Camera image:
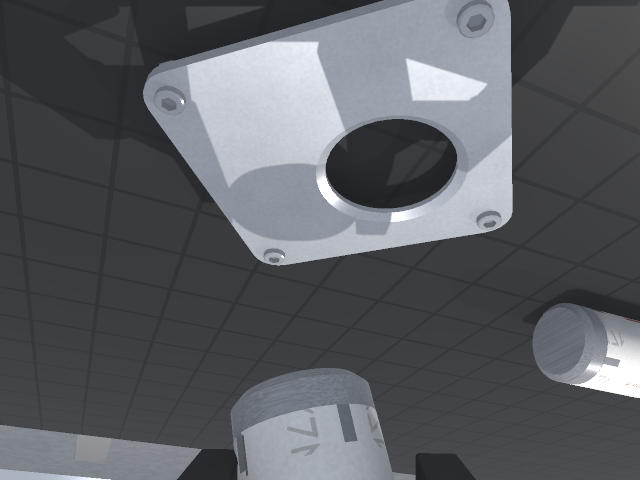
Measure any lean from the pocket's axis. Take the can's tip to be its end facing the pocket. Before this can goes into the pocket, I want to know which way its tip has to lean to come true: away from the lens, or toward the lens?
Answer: Away from the lens
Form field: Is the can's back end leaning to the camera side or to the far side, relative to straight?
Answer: The back end leans 3.6° to the far side.
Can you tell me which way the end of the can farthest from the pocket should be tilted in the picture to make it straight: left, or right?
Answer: Left
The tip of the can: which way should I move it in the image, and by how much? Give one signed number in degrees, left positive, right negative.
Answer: -12.6°
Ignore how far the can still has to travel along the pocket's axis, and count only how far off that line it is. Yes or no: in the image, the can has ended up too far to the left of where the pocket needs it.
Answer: Yes
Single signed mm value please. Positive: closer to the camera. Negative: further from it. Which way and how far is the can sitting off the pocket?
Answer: -12.6
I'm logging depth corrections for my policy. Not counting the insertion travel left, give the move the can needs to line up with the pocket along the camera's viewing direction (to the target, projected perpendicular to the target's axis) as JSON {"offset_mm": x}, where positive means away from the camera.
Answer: {"offset_mm": -12.6}
